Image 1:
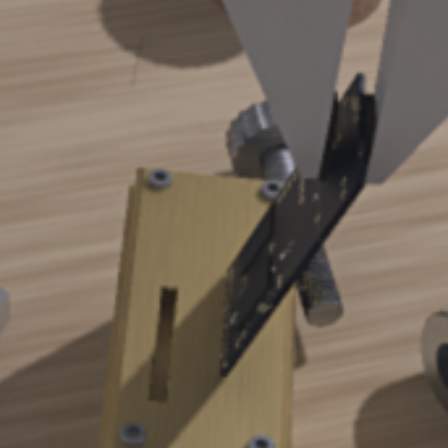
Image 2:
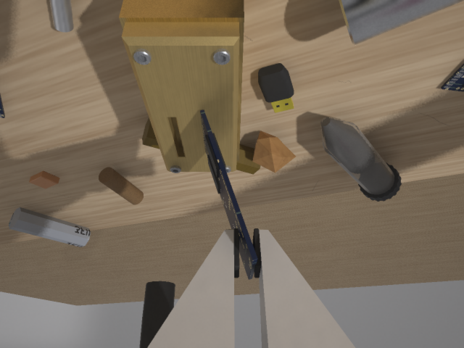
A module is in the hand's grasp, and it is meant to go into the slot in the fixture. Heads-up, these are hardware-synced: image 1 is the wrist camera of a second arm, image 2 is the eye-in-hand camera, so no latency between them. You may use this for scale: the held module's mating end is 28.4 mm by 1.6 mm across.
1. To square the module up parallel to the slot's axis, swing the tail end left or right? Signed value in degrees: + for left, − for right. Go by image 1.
18

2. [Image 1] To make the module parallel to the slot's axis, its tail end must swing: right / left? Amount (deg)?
Left, 18 deg

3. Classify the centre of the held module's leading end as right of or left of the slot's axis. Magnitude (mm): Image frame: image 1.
Right, 12 mm

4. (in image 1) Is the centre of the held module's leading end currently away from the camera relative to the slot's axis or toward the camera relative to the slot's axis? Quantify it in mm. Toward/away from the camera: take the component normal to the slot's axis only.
Away, 7 mm

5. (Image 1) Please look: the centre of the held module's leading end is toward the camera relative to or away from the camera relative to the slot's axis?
Away

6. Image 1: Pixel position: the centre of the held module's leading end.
(226, 323)

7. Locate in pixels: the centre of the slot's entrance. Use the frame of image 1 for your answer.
(163, 342)

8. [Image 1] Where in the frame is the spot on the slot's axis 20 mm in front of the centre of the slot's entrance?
(170, 276)

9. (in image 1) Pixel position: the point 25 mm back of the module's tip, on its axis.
(277, 249)

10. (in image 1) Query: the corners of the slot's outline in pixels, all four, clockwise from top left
(161, 286), (176, 288), (166, 400), (150, 399)

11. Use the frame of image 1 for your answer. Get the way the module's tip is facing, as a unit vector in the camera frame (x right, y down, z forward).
[-0.37, 0.52, 0.77]

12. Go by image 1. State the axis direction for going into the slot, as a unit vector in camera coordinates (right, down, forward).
[-0.07, 0.58, 0.81]

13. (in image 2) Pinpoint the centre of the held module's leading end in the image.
(204, 131)

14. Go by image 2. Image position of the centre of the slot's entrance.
(177, 139)

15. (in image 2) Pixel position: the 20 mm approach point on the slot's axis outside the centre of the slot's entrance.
(173, 179)

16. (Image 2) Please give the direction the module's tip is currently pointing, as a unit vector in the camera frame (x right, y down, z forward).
[-0.31, -0.83, 0.46]

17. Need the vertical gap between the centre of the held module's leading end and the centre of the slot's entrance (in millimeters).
0 mm

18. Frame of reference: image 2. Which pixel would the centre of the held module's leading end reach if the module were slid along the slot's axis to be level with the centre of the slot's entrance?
(204, 130)

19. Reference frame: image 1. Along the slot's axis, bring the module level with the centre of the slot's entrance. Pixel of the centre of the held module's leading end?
(226, 324)
